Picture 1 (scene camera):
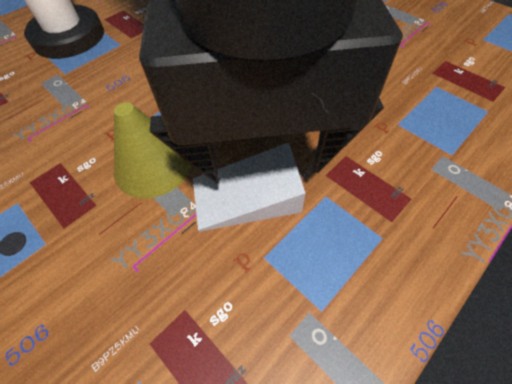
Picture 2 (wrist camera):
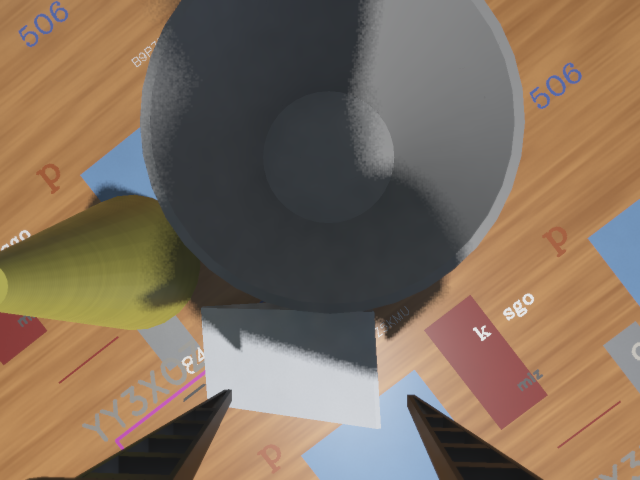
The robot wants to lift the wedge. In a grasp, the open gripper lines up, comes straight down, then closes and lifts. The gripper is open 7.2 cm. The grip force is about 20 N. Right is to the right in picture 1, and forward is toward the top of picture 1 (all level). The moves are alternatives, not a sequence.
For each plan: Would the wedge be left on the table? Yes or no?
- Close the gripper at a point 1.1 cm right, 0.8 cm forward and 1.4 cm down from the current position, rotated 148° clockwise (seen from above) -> Yes
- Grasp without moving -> Yes
